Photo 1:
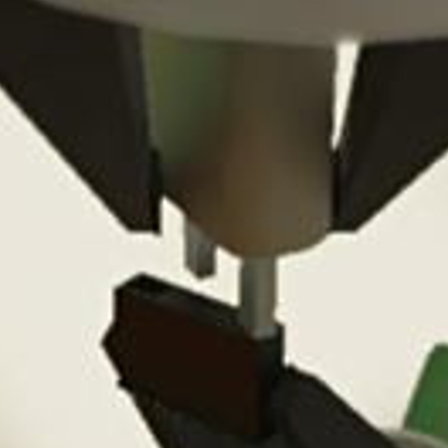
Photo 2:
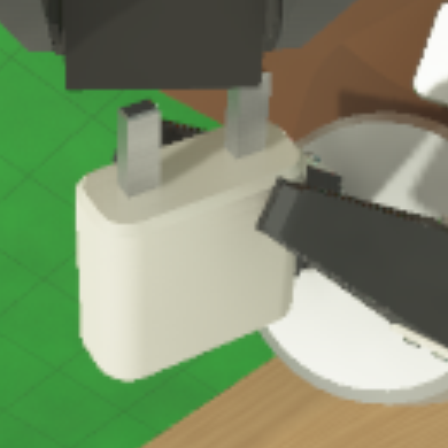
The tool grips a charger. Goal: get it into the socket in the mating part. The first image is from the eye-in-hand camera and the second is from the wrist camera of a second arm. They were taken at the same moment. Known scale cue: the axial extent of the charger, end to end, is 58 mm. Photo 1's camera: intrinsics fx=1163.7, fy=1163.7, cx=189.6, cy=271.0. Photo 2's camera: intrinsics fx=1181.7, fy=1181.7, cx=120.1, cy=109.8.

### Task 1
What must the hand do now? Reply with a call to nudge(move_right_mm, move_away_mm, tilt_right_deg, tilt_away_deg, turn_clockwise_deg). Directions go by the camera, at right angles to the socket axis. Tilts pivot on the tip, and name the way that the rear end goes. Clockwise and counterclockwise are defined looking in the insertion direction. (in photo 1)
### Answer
nudge(-5.4, 2.2, 0, 0, -27)
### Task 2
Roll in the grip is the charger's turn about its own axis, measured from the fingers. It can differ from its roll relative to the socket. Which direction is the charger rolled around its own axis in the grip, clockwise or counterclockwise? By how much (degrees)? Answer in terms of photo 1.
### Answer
counterclockwise, 26°
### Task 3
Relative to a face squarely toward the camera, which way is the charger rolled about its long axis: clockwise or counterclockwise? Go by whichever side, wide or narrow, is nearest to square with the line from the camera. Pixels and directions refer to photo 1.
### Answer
counterclockwise
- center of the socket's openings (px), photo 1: (196, 303)
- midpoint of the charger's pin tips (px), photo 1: (227, 300)
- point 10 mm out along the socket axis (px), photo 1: (196, 253)
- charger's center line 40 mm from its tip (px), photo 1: (229, 80)
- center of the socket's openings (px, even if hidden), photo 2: (162, 76)
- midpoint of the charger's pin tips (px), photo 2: (195, 89)
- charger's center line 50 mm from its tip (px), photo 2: (188, 293)
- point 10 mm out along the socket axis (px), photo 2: (161, 122)
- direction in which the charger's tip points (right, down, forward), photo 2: [-0.01, -0.79, -0.61]
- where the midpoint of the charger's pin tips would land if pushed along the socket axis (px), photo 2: (195, 80)
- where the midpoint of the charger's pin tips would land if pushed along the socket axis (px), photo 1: (227, 309)
